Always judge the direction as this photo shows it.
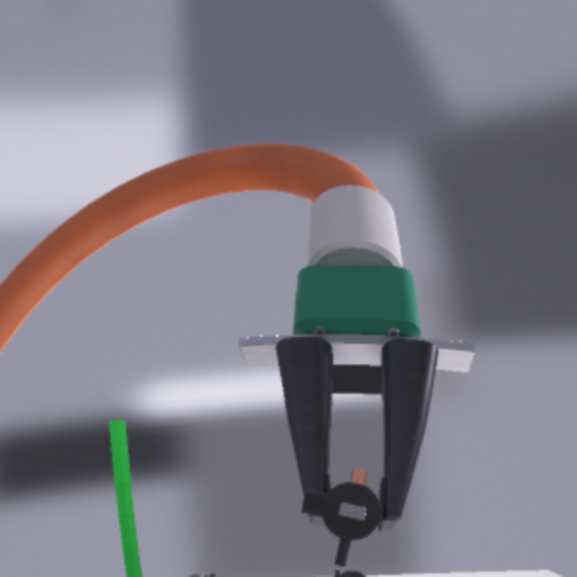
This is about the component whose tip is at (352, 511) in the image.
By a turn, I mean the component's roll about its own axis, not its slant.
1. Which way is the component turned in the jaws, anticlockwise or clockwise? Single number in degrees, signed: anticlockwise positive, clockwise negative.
-9.8
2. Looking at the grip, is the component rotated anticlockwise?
no
